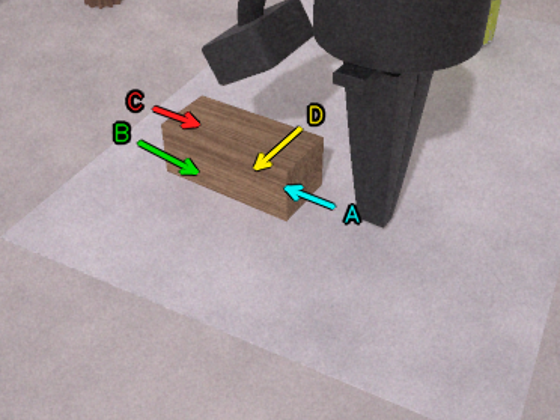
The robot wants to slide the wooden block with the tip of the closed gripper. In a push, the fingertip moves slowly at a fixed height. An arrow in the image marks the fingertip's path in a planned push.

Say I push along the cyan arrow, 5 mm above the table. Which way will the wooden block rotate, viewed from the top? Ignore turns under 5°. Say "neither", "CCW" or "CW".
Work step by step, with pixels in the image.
The push goes from (332, 206) to (287, 188).
In the image, it goes mostly left.
The center of mass is at (241, 154). Projected to the push's height, it's at (242, 171).
The push's line passes through the center of mass.
Pushing left, through the center of mass, slides it with almost no turn.
Answer: neither
